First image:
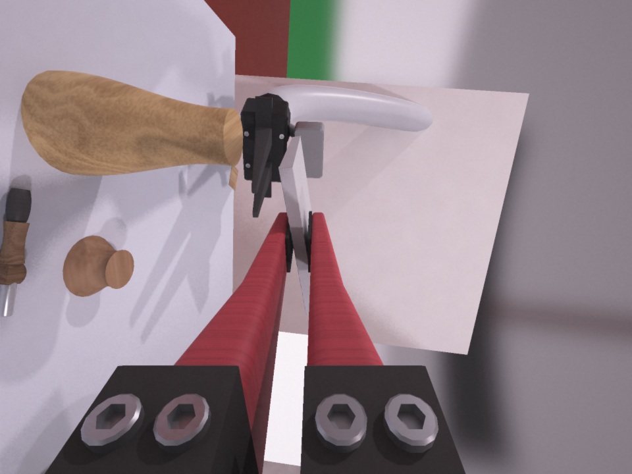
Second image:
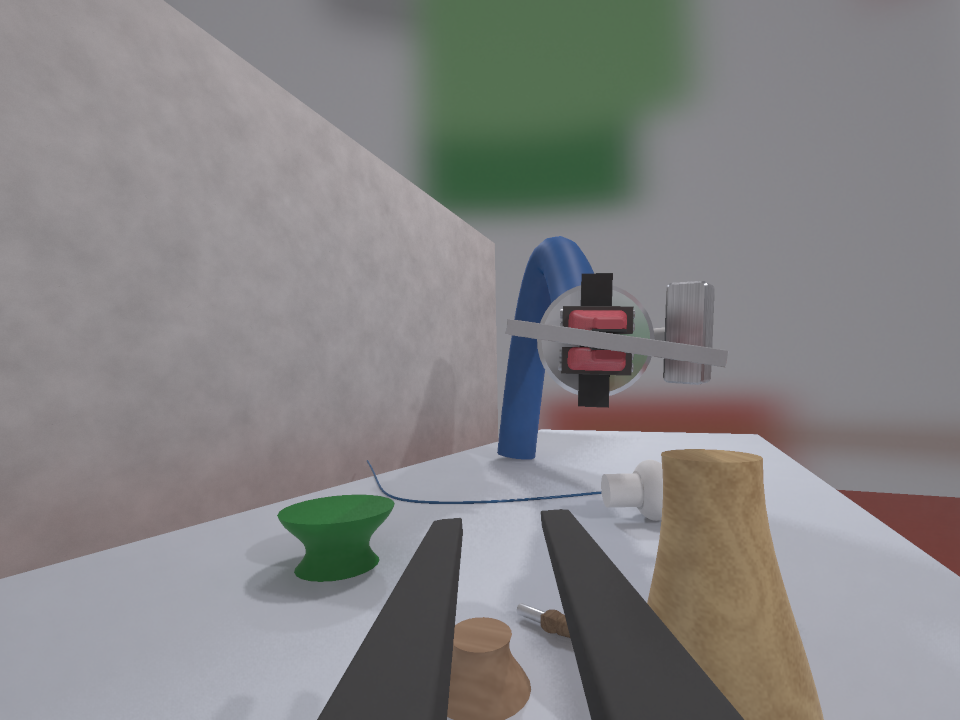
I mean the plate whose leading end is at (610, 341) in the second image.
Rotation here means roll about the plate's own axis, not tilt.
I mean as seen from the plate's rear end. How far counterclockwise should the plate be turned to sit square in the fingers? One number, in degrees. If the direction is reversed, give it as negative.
-8

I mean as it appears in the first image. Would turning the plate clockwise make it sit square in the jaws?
Yes

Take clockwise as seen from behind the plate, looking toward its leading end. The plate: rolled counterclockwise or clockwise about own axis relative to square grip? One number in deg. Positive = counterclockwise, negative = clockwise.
+8

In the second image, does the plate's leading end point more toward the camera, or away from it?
Toward
